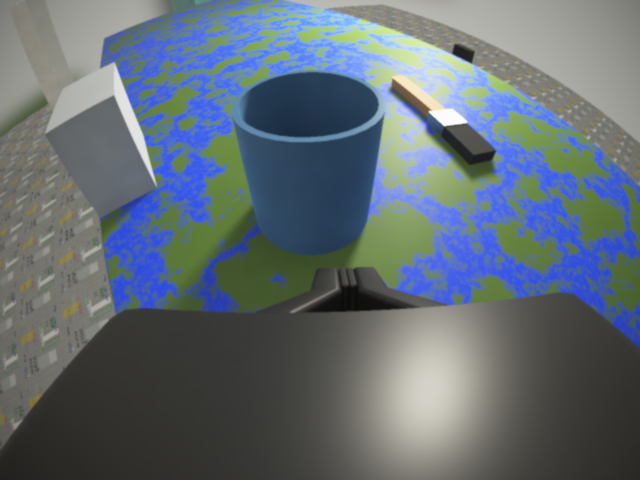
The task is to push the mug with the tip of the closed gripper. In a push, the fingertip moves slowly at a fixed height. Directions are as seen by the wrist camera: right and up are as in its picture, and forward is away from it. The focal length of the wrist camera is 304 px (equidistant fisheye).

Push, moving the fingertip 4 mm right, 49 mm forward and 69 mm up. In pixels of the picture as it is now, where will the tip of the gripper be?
[344, 155]

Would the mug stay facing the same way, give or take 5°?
No

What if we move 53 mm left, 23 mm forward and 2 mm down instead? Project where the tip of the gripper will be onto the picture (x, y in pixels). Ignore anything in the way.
[229, 289]

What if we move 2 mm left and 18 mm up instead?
[339, 249]

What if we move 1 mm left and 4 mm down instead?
[342, 305]
